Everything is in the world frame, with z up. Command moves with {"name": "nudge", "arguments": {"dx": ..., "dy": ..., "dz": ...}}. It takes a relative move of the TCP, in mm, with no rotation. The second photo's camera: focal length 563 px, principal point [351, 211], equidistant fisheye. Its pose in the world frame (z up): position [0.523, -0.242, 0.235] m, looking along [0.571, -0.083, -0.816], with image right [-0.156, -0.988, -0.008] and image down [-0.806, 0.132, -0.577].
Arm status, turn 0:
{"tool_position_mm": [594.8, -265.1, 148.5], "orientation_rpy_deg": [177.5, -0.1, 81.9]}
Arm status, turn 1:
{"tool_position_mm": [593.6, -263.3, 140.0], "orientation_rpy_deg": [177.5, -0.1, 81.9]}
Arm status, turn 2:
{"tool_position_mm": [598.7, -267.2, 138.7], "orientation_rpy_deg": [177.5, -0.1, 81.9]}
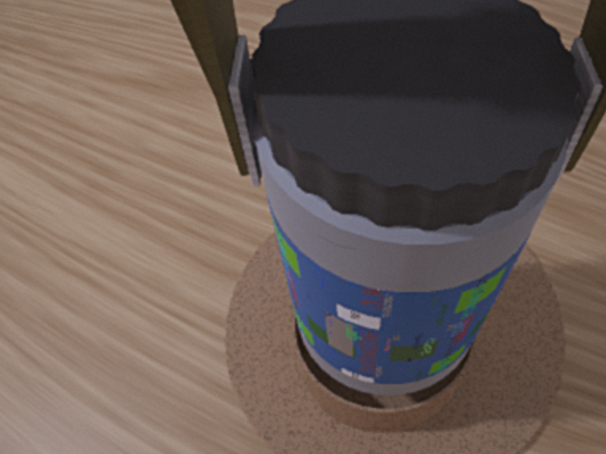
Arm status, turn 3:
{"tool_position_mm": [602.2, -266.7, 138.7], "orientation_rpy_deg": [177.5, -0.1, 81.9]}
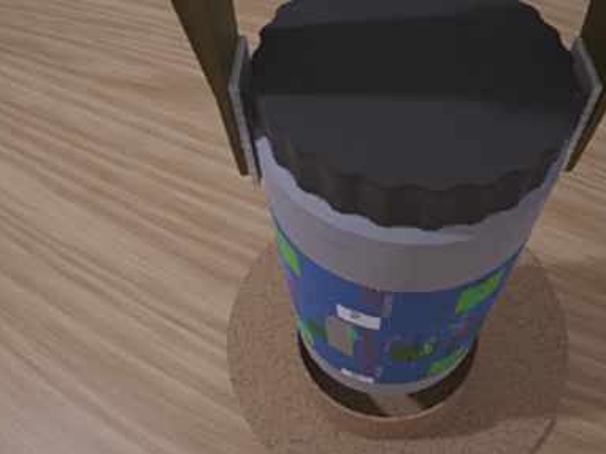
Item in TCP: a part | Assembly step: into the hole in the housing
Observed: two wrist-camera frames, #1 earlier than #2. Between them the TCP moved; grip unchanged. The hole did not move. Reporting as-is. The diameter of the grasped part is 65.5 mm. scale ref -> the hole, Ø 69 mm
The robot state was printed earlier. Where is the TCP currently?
[602.2, -266.7, 138.7]
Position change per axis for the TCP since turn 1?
[8.6, -3.4, -1.3]
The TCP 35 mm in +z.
{"name": "nudge", "arguments": {"dx": 0.0, "dy": 0.0, "dz": 35.0}}
